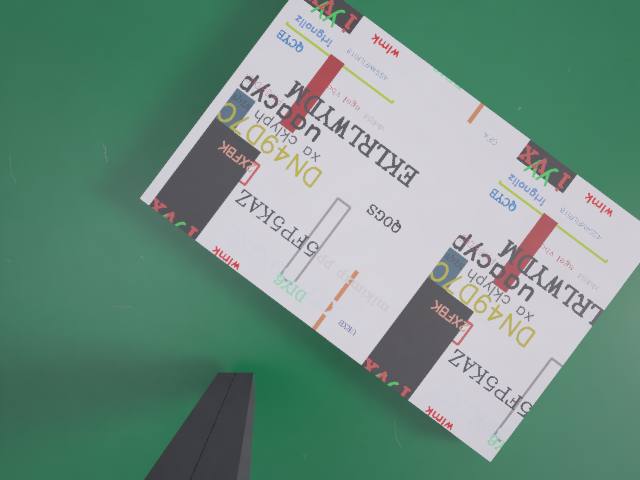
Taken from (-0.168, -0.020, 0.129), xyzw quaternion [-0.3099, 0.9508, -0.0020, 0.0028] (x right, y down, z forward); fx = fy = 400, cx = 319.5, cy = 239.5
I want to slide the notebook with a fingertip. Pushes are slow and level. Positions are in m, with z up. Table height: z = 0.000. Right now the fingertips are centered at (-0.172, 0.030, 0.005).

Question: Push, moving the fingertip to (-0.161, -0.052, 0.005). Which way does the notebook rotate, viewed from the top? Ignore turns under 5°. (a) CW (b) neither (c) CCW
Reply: a
